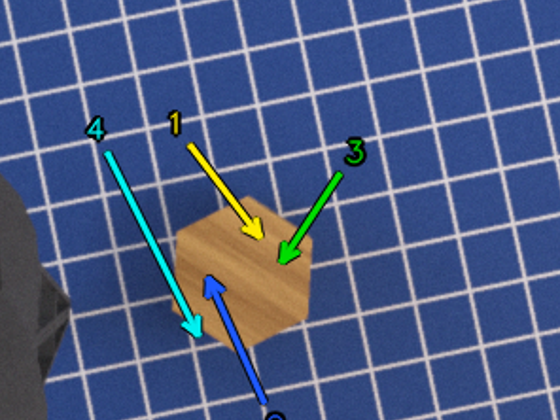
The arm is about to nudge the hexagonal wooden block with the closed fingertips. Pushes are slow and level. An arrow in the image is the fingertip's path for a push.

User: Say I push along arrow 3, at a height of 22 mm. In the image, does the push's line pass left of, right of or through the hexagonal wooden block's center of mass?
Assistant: Right of it

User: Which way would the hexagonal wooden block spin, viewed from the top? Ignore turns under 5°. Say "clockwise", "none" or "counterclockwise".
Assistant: clockwise
